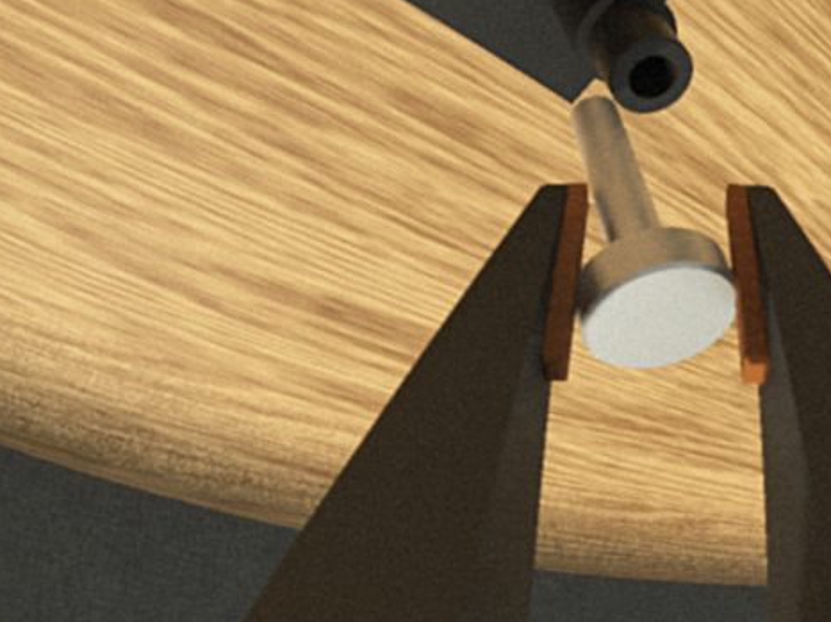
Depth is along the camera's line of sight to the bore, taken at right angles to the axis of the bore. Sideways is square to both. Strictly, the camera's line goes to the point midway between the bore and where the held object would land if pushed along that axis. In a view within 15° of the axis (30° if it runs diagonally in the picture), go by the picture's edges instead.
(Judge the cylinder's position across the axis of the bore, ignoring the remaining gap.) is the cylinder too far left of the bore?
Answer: yes

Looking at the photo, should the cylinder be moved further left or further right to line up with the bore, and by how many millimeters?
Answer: Further right, 10.2 mm

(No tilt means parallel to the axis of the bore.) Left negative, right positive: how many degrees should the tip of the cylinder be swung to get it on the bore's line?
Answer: -4.4°

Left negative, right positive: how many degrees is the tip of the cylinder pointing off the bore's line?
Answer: 4.4°

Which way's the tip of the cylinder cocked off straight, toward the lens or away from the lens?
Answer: Toward

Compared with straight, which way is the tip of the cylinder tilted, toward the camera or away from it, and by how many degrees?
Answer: Toward the camera, 1.8°
